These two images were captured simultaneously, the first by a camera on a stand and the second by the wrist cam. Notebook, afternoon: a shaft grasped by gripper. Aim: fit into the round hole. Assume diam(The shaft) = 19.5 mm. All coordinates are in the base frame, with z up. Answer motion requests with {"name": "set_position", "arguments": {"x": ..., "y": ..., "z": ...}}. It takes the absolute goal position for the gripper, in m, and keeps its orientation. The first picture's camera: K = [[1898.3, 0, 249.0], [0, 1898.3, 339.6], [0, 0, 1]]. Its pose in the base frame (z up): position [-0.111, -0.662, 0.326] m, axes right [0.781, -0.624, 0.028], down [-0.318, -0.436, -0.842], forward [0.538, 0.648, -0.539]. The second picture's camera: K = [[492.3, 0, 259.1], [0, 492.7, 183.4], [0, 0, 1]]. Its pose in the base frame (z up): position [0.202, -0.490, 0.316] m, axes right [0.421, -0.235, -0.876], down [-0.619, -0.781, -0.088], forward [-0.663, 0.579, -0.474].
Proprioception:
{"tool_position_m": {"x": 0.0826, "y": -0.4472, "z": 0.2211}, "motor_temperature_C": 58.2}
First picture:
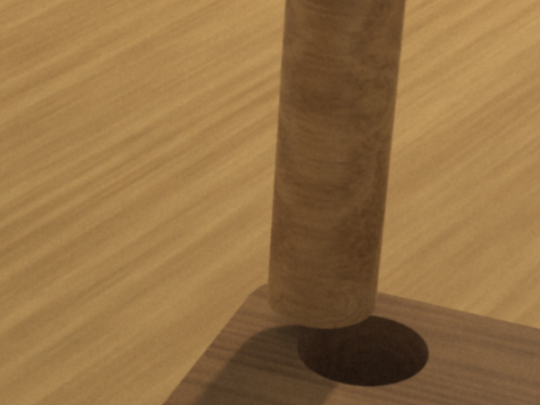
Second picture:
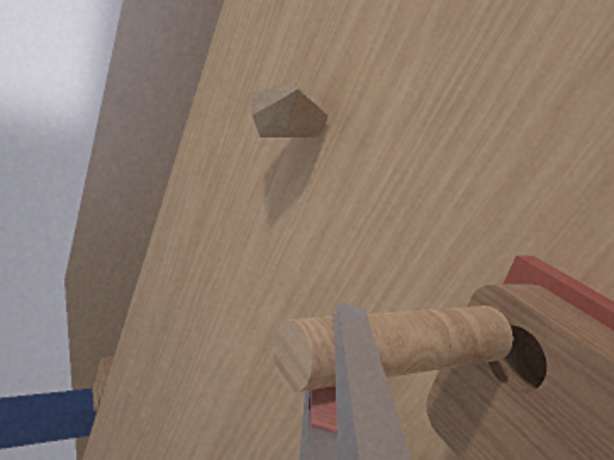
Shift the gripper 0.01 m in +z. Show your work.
Now at {"x": 0.0826, "y": -0.4472, "z": 0.2211}
Move by {"x": 0.0000, "y": 0.0000, "z": 0.0100}
x: 0.0826 + 0.0000 = 0.0826
y: -0.4472 + 0.0000 = -0.4472
z: 0.2211 + 0.0100 = 0.2311
=> {"name": "set_position", "arguments": {"x": 0.0826, "y": -0.4472, "z": 0.2311}}
